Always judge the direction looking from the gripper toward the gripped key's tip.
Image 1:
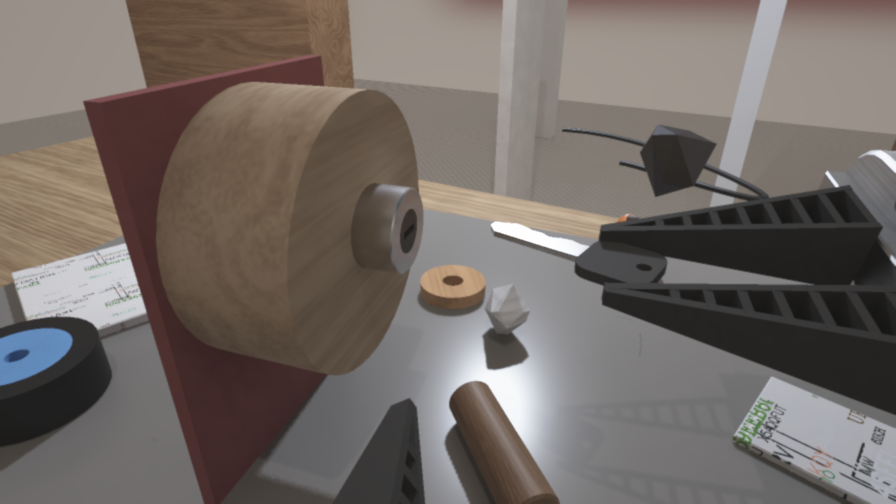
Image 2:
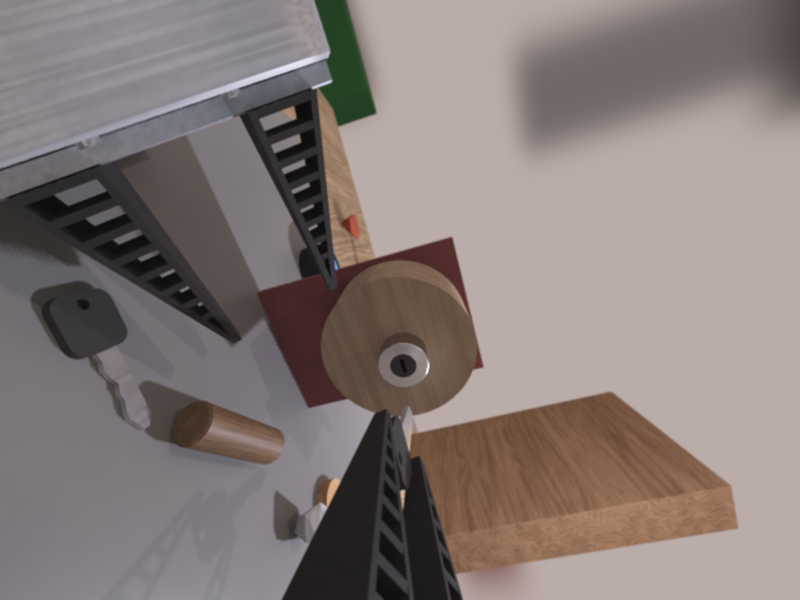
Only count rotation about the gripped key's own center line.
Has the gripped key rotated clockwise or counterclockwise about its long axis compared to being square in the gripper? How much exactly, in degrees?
Clockwise, 11.1 deg
